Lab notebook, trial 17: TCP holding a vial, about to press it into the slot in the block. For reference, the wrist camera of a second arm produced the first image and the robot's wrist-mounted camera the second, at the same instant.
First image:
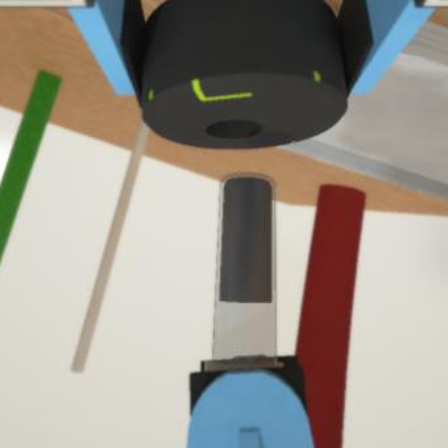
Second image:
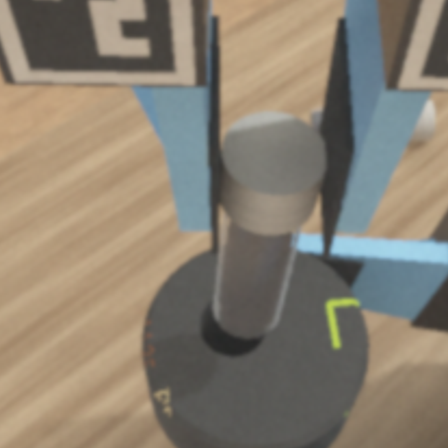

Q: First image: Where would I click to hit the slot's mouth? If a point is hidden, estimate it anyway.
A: [234, 129]
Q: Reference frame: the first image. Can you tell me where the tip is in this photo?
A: [247, 179]
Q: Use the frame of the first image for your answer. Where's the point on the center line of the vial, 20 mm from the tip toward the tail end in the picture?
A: [245, 278]
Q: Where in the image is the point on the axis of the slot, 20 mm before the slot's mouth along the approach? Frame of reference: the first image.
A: [238, 220]
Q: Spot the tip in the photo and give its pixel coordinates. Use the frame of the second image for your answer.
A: [246, 310]
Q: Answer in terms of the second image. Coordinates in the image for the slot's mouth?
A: [232, 325]
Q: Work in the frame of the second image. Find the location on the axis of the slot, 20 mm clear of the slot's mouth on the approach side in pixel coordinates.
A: [235, 277]
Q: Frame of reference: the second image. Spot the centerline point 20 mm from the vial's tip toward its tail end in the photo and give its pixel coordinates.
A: [257, 249]
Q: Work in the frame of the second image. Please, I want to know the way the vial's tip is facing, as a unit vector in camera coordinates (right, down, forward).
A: [-0.09, 0.53, 0.84]
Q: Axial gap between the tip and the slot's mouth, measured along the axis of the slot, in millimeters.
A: 11.9 mm
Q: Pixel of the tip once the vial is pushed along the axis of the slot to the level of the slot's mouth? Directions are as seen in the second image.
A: [244, 337]
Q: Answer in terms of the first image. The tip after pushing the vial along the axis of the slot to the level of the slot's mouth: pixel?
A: [245, 125]
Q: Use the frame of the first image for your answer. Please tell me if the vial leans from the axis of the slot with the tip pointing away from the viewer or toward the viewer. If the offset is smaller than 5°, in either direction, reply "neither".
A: neither
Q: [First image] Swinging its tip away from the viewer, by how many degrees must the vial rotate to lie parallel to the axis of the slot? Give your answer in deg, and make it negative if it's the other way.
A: -3
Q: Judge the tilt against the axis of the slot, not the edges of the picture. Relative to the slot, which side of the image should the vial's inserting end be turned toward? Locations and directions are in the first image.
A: Left
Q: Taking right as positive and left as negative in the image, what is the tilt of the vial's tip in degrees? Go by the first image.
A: 4°
